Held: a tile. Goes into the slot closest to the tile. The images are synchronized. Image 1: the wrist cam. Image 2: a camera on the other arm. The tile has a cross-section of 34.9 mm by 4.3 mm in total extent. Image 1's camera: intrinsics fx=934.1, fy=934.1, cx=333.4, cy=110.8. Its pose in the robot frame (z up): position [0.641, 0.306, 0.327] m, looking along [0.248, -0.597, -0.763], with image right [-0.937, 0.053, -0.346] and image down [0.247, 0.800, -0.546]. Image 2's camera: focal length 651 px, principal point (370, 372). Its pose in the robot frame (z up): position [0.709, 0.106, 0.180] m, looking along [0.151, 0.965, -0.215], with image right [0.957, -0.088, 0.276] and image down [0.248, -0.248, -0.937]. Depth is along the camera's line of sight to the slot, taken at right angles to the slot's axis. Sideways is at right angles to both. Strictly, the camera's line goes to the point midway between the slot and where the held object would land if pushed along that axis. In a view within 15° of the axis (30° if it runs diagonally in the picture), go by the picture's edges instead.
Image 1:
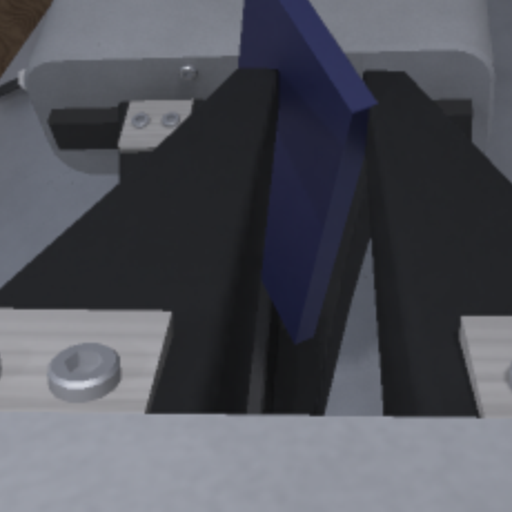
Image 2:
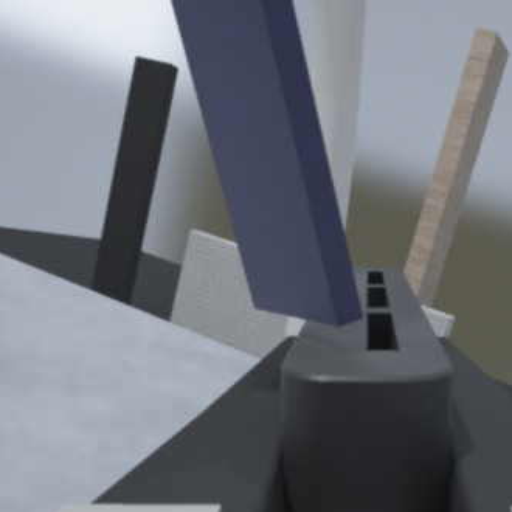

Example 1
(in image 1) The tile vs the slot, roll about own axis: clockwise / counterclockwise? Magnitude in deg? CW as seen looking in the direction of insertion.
counterclockwise, 30°

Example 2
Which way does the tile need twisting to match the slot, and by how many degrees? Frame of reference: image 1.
Clockwise, 30°

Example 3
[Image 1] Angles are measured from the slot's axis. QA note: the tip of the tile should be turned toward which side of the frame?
Right

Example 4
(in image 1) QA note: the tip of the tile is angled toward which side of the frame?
Left

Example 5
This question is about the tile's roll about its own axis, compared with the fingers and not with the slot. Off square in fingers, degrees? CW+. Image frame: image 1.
-28°

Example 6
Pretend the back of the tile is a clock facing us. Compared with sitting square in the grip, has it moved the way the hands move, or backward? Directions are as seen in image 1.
It has moved backward, 28°.
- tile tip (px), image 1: (267, 270)
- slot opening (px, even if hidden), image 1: (207, 293)
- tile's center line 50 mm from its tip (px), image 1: (292, 126)
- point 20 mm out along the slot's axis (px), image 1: (187, 249)
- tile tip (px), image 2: (302, 313)
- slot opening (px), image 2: (380, 328)
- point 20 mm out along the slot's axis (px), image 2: (382, 208)
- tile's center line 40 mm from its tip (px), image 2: (236, 53)
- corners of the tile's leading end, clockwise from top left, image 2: (254, 309), (275, 303), (363, 318), (337, 327)
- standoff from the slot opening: 3.1 mm
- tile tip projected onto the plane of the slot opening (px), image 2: (302, 332)
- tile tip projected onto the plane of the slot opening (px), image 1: (269, 277)

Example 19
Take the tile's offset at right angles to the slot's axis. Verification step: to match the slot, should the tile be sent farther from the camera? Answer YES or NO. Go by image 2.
YES

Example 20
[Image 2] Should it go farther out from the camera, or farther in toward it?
Farther out from the camera, 3.2 mm.
